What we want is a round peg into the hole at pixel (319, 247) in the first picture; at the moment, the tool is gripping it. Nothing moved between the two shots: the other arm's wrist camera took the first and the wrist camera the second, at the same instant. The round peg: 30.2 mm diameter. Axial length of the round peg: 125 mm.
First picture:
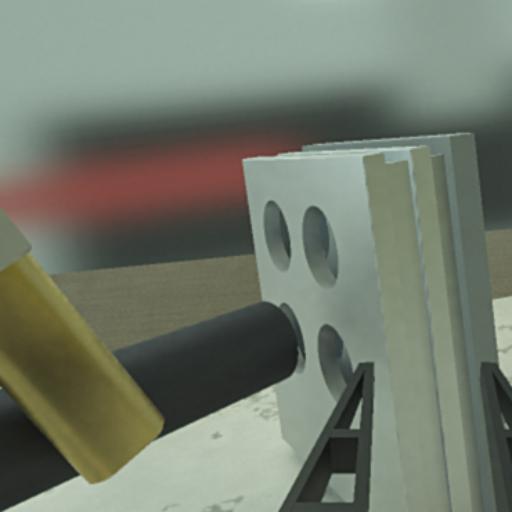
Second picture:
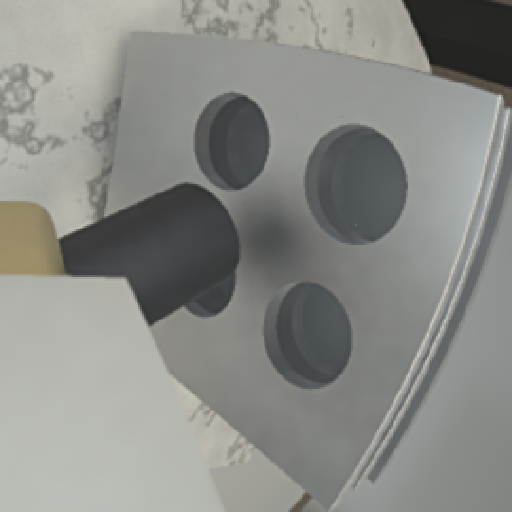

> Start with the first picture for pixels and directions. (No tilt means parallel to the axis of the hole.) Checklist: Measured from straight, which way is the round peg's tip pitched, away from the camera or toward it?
The tip is pitched 19.4° away from the camera.
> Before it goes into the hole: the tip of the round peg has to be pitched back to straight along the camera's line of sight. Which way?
Toward the lens
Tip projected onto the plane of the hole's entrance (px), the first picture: (312, 329)
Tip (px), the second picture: (200, 233)
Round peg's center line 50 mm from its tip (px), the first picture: (146, 390)
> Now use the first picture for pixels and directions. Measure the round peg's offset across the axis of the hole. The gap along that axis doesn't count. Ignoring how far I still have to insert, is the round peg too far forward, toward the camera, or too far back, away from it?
It's too far back.
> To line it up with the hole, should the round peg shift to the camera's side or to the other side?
the camera's side
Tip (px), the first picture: (271, 340)
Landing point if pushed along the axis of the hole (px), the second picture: (235, 231)
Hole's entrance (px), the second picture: (305, 335)
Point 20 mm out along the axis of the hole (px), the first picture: (265, 259)
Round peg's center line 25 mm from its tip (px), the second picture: (133, 268)
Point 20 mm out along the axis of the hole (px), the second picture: (265, 350)
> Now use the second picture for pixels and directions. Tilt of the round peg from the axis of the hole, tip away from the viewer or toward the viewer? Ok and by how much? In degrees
Toward, 9.9°
